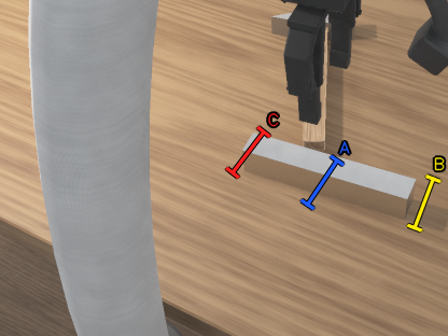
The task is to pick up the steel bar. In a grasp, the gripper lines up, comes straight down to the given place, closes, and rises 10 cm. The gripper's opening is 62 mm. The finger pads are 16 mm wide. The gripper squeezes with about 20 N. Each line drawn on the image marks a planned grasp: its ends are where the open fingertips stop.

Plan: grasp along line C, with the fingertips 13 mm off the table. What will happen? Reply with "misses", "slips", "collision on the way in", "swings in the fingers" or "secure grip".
swings in the fingers
